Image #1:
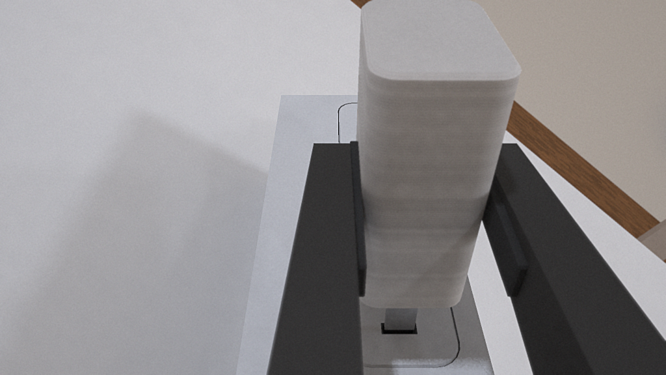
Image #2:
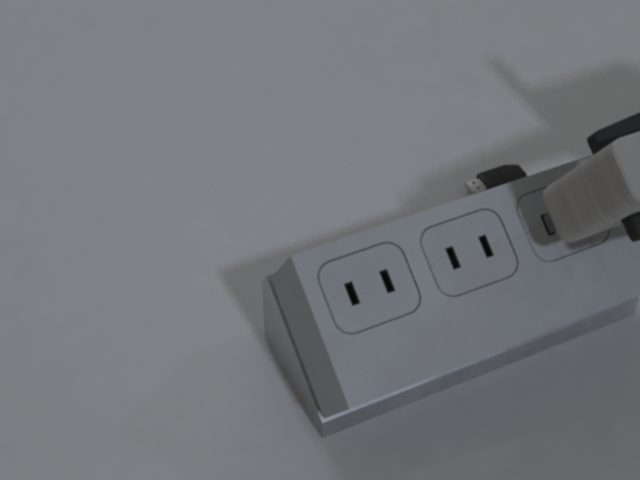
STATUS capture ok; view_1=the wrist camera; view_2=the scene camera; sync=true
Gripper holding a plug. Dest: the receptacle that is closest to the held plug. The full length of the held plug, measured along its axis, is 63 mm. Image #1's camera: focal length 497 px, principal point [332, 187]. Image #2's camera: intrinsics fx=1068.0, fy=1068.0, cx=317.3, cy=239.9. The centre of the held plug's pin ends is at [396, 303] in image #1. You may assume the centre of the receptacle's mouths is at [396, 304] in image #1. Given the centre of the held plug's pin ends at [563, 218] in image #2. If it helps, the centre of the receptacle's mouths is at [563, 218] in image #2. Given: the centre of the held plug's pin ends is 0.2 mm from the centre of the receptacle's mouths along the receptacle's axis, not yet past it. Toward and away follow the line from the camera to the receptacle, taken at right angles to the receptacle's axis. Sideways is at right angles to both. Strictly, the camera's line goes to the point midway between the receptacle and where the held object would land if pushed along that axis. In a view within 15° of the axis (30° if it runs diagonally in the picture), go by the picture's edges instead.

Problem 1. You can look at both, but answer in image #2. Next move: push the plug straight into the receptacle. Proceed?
Yes. It's lined up and straight, so push it straight in.
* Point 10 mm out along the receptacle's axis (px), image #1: [399, 275]
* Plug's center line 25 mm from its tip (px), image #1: [406, 223]
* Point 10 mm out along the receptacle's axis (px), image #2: [576, 210]
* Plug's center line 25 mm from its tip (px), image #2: [598, 197]
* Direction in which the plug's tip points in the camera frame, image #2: [-0.23, 0.25, 0.94]
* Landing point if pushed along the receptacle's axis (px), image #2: [563, 219]
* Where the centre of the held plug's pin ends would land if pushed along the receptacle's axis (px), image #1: [396, 304]

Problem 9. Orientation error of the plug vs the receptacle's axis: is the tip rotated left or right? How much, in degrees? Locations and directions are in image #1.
0 degrees
